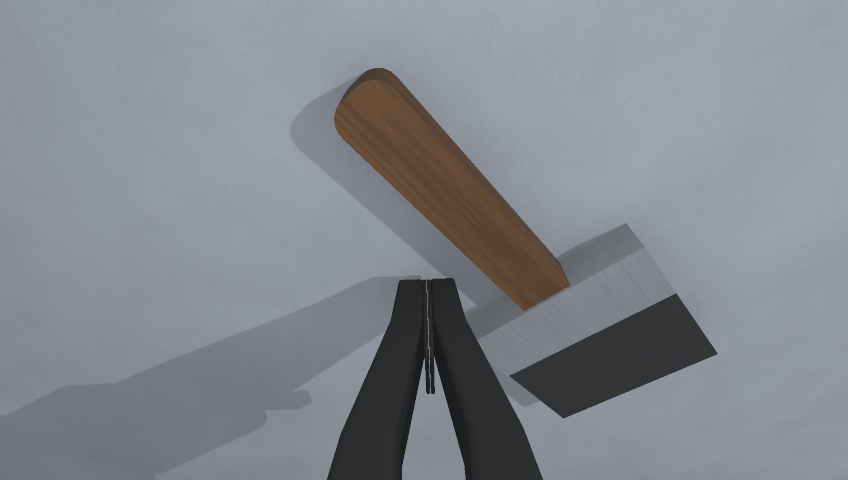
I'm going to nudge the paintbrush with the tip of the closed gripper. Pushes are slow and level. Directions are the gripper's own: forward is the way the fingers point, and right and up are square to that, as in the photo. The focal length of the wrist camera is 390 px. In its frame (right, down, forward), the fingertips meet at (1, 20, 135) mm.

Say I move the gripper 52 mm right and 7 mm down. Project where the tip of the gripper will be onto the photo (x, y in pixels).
(574, 308)

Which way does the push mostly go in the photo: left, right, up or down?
right

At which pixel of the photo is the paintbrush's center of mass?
(557, 302)

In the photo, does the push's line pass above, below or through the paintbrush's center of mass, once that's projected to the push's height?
Through it

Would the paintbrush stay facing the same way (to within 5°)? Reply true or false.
true
